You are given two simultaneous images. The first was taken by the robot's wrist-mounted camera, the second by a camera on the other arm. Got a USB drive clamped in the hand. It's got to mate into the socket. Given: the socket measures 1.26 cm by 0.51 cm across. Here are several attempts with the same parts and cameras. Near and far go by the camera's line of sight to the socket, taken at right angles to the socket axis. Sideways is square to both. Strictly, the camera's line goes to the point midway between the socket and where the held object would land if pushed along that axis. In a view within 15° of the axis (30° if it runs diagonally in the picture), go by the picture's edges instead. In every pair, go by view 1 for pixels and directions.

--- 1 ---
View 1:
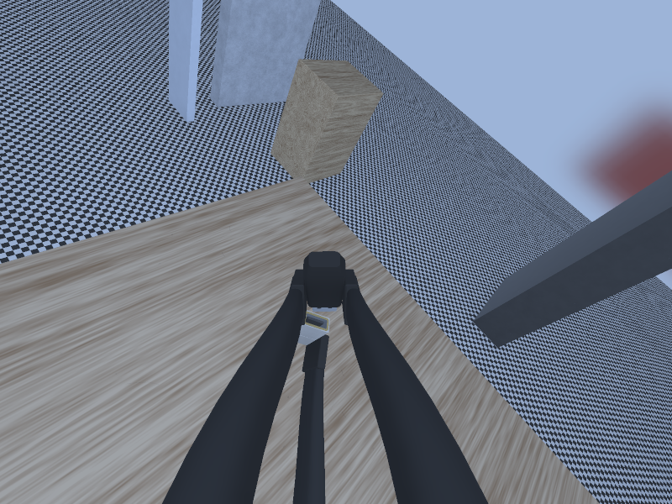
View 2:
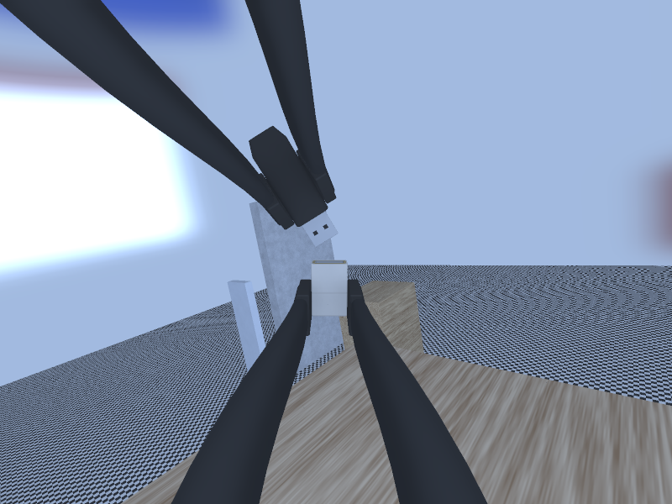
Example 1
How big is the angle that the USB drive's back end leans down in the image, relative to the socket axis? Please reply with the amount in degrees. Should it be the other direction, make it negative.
-16

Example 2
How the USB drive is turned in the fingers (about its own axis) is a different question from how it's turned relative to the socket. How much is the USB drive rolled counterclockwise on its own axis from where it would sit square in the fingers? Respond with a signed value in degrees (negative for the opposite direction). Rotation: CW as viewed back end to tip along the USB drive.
0

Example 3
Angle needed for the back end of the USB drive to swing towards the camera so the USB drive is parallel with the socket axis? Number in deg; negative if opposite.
-28

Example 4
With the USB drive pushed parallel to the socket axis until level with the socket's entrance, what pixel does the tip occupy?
(315, 314)

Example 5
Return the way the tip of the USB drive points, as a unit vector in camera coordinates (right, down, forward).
[-0.01, 0.49, 0.87]

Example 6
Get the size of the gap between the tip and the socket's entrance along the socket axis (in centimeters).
0.96 cm

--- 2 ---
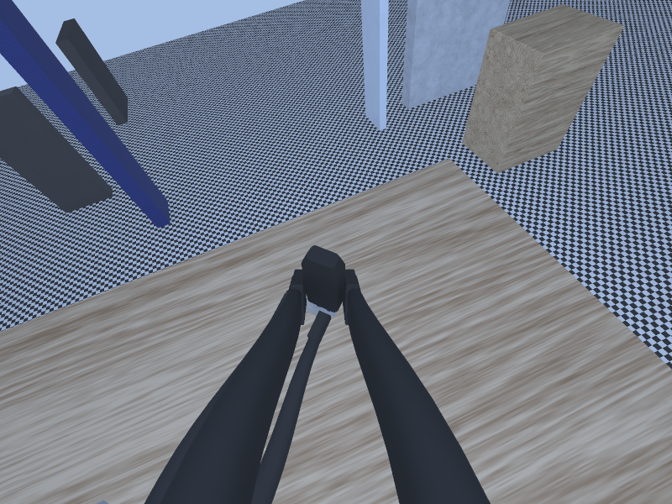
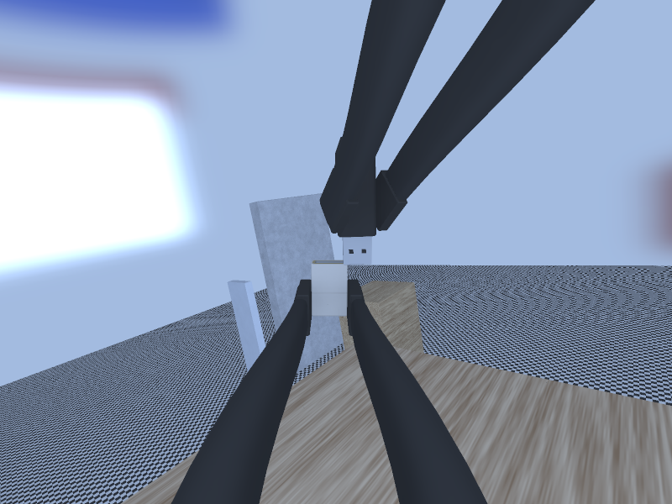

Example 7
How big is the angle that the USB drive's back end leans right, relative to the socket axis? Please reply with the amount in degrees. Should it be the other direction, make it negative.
-1

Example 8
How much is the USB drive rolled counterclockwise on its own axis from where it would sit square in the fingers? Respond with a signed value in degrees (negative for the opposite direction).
-26

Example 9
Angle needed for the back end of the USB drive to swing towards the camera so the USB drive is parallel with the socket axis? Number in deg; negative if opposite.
2

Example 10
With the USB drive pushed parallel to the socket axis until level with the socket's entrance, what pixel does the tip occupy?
(325, 308)

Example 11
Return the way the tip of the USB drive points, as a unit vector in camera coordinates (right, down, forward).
[0.01, 0.52, 0.86]

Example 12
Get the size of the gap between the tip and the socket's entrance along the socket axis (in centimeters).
0.04 cm

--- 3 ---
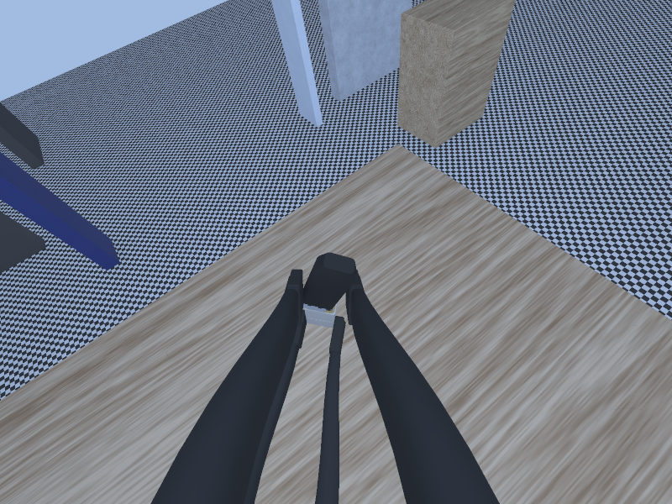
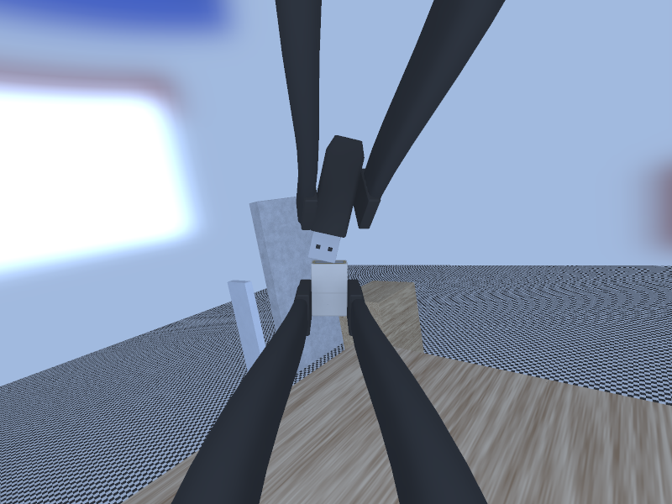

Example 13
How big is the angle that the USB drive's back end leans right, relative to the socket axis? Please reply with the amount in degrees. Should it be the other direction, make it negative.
12

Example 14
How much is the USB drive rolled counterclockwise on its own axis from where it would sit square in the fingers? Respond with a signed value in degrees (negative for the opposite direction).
-11

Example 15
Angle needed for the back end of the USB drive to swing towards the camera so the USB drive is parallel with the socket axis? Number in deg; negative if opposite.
-3

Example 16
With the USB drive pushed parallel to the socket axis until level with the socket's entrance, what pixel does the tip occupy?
(313, 306)

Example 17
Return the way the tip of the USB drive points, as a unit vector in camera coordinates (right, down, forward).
[-0.23, 0.44, 0.87]

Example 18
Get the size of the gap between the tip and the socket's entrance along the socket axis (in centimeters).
0.14 cm

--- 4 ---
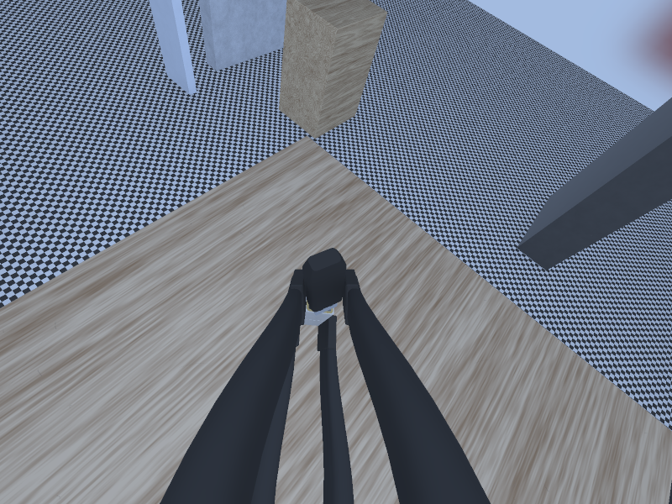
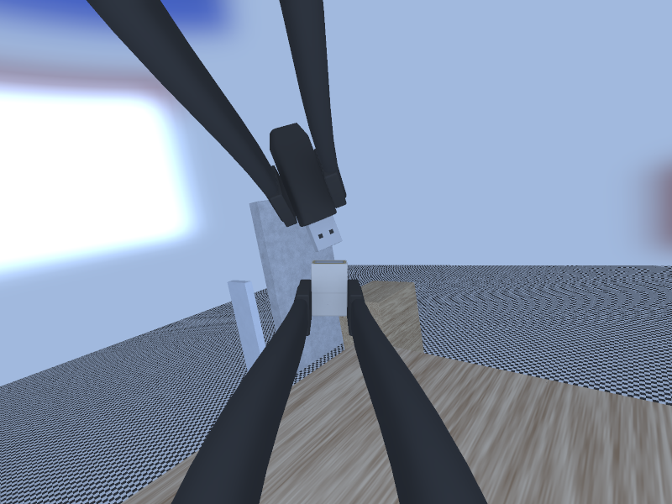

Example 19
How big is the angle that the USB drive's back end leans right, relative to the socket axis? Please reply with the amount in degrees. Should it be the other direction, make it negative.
-21

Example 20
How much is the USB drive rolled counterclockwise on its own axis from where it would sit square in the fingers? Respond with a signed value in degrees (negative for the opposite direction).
24

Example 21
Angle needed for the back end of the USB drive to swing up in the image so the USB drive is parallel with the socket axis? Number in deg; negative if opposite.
-1

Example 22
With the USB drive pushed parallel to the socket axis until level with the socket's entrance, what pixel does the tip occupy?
(319, 311)

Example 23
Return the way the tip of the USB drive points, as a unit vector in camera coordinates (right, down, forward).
[-0.01, 0.49, 0.87]

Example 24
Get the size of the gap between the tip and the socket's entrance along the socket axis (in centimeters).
0.76 cm

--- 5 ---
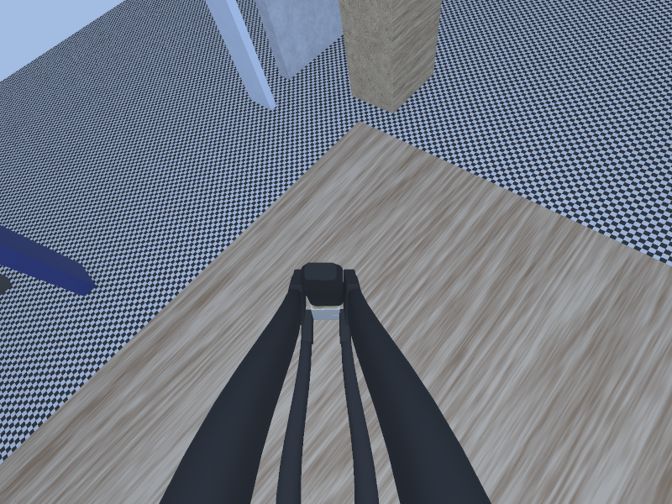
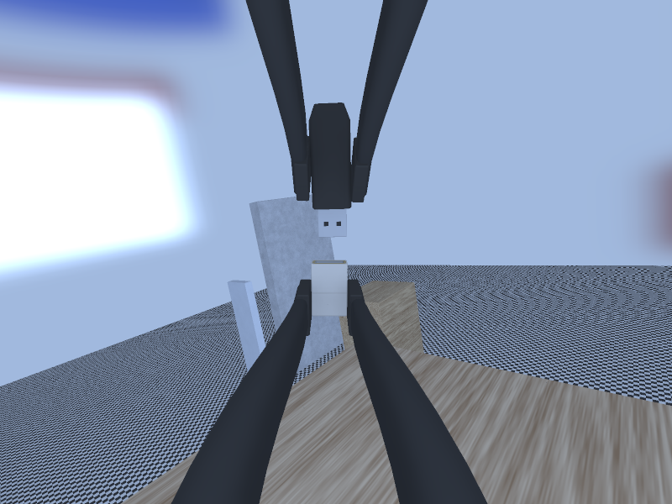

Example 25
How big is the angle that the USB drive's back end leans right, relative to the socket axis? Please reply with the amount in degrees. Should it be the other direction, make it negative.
-2

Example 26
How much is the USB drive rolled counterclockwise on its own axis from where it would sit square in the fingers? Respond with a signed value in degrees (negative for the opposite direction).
-2

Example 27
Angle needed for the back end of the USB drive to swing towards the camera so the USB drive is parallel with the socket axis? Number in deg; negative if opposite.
-4

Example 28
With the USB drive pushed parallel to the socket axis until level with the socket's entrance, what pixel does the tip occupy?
(328, 308)

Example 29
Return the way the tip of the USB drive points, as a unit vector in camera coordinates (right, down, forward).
[0.05, 0.35, 0.93]

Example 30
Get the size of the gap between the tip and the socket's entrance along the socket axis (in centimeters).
1.20 cm
